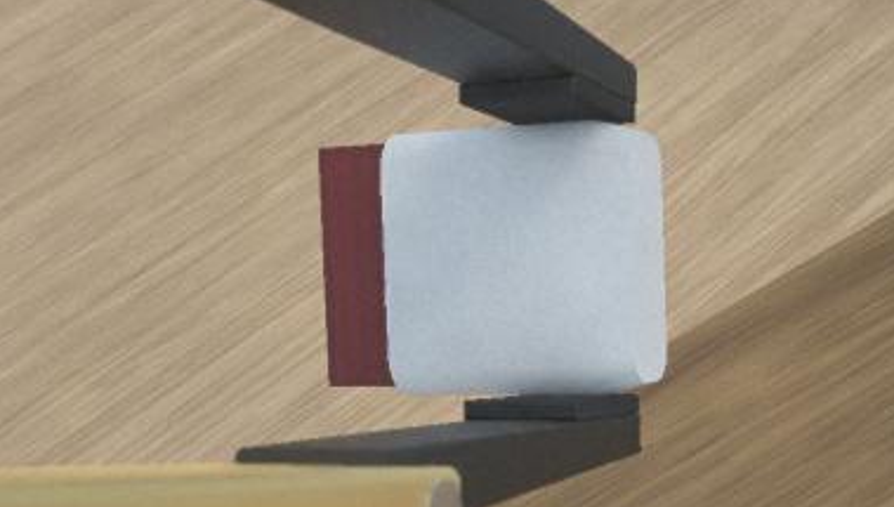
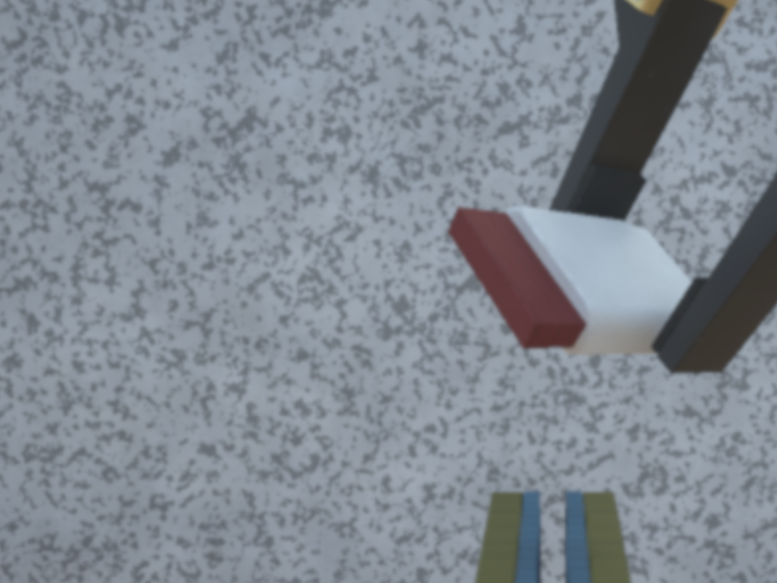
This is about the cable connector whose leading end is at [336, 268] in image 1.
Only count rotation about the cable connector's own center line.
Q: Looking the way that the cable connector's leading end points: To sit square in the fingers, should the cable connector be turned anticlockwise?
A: no
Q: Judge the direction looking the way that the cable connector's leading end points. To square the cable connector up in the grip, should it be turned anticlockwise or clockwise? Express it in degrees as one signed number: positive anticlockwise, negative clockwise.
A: -2
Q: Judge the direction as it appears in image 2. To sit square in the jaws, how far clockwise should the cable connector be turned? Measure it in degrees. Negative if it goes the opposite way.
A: -2
